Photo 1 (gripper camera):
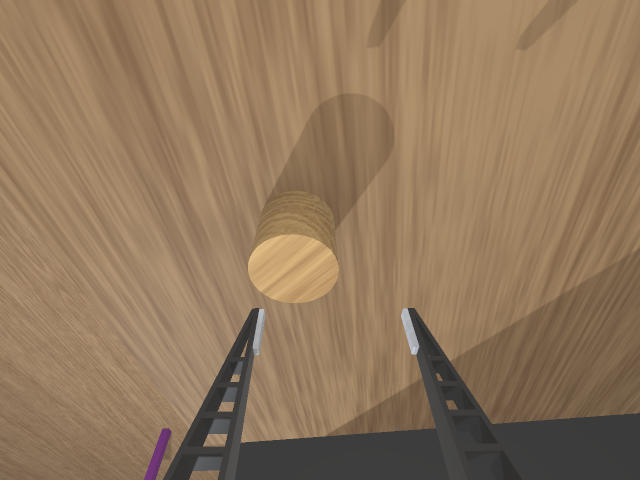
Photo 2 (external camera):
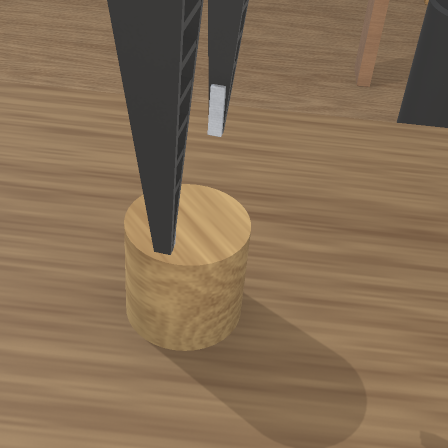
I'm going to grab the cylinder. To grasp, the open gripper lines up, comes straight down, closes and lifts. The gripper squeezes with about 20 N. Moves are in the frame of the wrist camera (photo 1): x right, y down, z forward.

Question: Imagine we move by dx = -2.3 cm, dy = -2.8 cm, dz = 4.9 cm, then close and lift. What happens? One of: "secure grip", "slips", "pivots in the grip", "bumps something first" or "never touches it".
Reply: secure grip
